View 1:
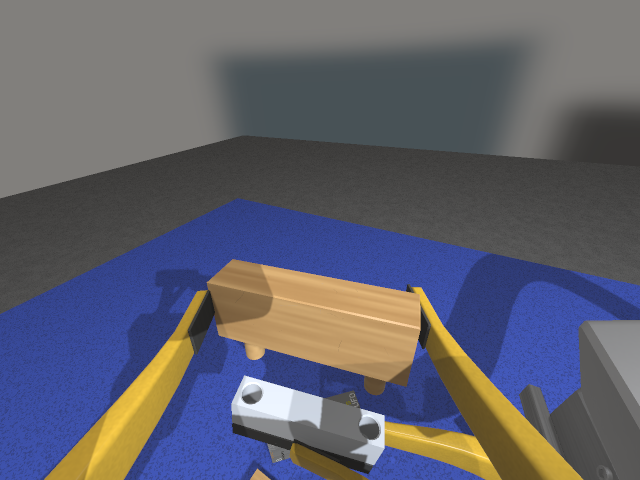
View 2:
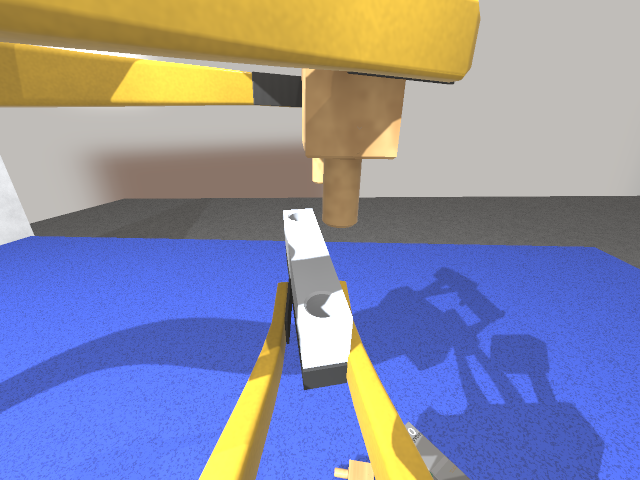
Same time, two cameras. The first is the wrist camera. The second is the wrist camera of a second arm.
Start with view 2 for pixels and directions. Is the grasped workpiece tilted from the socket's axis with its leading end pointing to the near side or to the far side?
Near side
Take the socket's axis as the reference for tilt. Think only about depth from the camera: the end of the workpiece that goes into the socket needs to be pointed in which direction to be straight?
Away from the camera
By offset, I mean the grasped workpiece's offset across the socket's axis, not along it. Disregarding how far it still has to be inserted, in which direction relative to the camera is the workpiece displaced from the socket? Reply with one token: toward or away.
away
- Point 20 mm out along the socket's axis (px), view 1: [317, 378]
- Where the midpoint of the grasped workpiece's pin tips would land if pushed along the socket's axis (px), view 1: [306, 390]
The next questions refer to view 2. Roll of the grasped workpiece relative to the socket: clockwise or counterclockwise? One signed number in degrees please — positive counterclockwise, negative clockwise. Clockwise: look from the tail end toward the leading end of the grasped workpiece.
-6
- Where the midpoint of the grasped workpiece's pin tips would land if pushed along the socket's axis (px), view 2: [327, 242]
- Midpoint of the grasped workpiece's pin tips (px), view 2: [328, 197]
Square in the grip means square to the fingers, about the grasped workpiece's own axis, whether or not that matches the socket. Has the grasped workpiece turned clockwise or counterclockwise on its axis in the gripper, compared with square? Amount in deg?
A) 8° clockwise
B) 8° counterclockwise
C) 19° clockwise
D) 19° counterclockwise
C
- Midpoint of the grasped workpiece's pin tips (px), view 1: [311, 368]
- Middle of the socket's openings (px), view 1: [309, 409]
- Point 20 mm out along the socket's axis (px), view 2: [307, 182]
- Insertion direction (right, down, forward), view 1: [-0.15, 0.83, 0.53]
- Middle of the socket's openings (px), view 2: [308, 249]
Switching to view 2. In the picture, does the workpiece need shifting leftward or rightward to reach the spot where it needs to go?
It needs shifting leftward.
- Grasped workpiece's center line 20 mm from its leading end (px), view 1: [311, 327]
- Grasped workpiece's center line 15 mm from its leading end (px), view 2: [330, 139]
